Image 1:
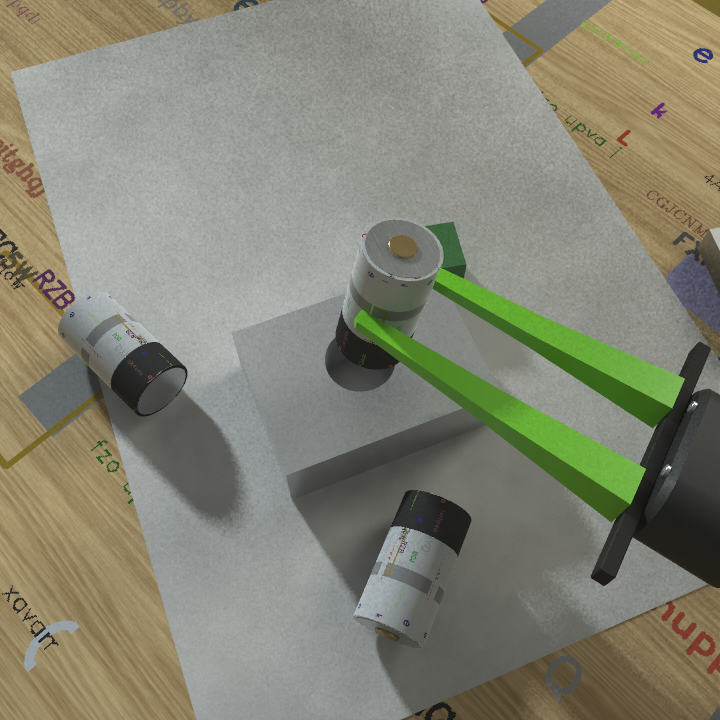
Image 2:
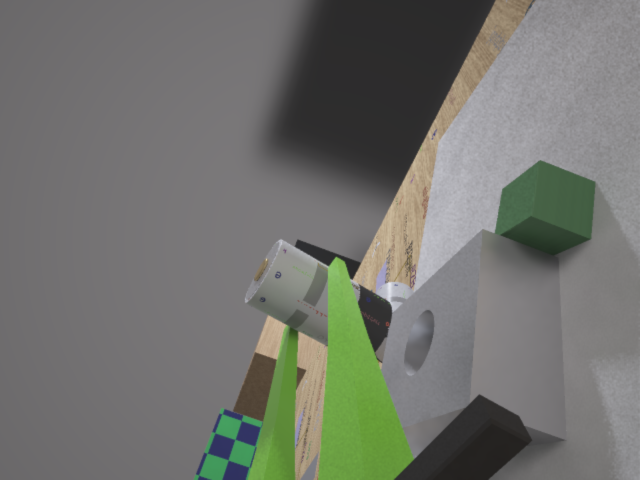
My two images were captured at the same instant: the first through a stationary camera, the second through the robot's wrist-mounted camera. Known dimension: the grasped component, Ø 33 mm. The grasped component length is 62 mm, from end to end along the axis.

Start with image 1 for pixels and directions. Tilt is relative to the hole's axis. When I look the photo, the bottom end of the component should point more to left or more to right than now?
right
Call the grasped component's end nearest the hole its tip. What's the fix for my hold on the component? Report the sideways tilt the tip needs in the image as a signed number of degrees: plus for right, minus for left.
10°
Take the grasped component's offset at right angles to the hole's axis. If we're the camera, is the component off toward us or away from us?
toward us
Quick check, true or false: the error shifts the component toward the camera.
True
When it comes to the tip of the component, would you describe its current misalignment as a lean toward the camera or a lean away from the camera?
Toward
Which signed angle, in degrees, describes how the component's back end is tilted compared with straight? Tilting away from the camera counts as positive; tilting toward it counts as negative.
+8°
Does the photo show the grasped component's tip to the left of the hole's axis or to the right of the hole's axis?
right
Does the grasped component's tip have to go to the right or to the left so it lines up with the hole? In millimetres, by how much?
left, 5.1 mm
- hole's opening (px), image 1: (360, 359)
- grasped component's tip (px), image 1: (371, 339)
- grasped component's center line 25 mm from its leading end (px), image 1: (383, 305)
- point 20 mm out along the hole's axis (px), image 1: (360, 339)
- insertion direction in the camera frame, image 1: [0.00, 0.45, 0.90]
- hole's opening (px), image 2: (418, 342)
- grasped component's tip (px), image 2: (372, 330)
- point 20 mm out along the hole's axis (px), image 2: (381, 328)
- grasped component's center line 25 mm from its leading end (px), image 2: (328, 307)
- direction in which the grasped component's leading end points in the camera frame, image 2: [0.84, 0.50, 0.21]
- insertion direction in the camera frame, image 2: [0.94, 0.35, 0.06]
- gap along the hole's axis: 25.4 mm
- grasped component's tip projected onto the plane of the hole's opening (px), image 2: (420, 348)
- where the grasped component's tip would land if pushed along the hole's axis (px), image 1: (370, 364)
